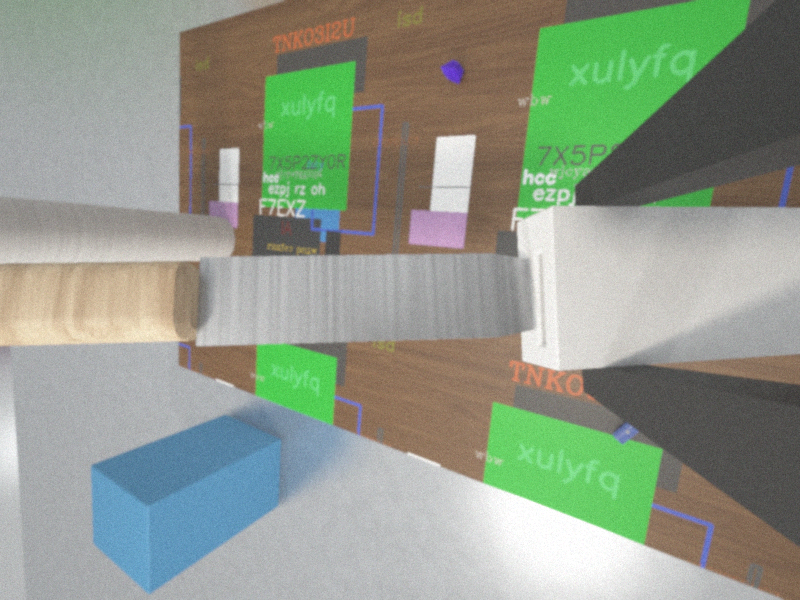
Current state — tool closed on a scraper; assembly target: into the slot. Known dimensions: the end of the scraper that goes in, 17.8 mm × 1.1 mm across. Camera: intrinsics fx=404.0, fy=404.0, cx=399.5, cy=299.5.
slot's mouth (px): (540, 298)
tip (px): (530, 294)
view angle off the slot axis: 61°
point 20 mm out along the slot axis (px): (447, 301)
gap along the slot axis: 1.1 mm
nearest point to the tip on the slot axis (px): (535, 298)
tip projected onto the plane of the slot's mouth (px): (535, 294)

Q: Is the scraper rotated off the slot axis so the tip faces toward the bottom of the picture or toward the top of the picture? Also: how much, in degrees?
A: down, 1°

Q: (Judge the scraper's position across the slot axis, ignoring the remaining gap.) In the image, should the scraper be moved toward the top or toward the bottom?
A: Bottom

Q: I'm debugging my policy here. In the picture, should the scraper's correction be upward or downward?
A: Downward

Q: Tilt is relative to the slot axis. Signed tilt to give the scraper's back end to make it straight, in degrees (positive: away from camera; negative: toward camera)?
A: -6°

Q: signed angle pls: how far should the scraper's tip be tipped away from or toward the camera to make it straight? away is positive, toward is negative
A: +6°

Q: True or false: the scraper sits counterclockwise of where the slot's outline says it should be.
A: True.

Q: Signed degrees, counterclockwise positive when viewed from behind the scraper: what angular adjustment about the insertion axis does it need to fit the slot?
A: -8

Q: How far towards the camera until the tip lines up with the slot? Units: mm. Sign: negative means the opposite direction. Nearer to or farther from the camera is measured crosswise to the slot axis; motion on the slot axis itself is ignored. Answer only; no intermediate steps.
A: 1.8

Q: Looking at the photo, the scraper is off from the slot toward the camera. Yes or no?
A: No

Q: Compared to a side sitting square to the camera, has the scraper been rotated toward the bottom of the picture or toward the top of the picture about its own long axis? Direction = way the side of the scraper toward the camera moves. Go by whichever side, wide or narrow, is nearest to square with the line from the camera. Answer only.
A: up
